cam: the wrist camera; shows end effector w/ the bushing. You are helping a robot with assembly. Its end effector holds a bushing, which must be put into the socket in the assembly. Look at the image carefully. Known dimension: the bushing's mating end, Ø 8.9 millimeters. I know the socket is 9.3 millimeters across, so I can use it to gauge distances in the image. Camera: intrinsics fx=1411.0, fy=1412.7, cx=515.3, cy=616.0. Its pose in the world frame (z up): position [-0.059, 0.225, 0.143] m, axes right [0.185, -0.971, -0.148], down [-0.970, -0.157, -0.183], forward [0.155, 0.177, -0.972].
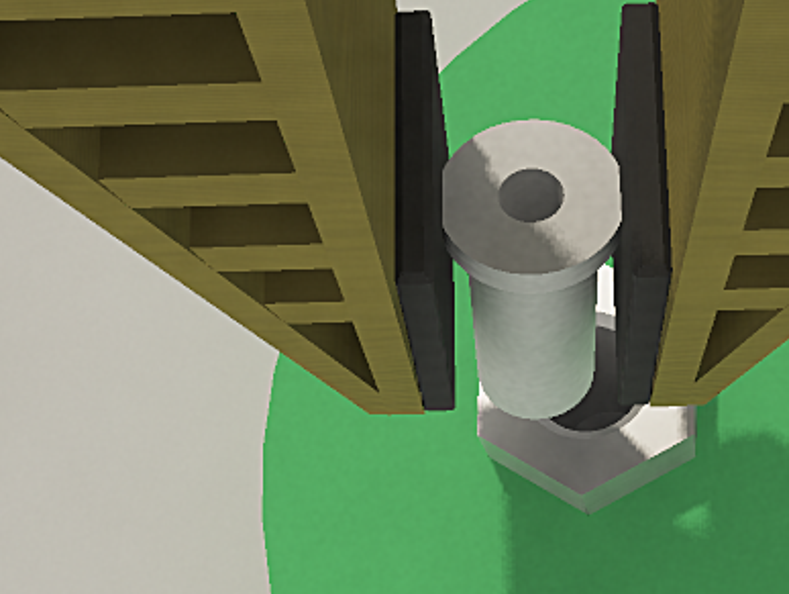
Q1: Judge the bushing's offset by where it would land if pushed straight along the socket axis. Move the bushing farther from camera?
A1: Yes
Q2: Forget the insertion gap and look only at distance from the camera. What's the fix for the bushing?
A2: Move it away from the camera.
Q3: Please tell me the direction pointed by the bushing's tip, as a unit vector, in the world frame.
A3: [-0.22, 0.08, -0.97]
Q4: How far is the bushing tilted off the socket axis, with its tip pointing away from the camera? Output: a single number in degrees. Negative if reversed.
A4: -9
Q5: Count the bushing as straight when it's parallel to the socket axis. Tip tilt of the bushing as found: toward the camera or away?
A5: As found, the tip is tilted 9° toward the camera.
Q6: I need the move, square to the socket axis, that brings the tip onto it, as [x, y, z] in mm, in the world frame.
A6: [3.0, -2.5, 0.0]
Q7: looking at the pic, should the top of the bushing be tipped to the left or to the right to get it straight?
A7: left
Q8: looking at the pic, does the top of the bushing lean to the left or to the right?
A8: right
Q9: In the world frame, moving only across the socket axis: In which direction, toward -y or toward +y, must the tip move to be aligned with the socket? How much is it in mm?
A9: -y, 2.5 mm
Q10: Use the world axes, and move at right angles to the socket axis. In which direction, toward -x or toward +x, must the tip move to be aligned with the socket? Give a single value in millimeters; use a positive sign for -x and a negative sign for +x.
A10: -3.0
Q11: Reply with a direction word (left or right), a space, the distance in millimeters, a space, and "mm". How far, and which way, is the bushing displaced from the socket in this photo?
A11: left 3.6 mm
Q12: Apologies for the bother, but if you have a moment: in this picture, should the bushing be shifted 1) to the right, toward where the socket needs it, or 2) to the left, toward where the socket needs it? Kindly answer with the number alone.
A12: 1
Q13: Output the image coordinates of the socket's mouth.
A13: (586, 374)
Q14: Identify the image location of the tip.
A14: (535, 368)
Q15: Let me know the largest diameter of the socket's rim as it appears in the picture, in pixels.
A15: 113 px
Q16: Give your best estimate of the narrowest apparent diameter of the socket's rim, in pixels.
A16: 105 px
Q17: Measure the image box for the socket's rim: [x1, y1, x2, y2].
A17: [530, 321, 642, 427]
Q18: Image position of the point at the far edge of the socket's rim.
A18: (569, 324)
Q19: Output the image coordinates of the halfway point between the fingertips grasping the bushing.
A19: (533, 293)
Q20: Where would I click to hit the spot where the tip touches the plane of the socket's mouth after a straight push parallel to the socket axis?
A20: (549, 404)
